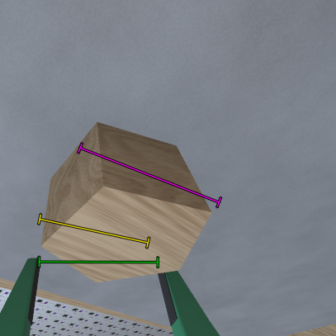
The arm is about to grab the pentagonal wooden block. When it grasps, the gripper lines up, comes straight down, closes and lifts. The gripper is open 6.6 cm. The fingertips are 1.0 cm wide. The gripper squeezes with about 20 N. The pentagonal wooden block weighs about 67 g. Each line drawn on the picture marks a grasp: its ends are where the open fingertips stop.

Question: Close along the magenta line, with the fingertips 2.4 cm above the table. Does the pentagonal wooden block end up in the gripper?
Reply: Yes.
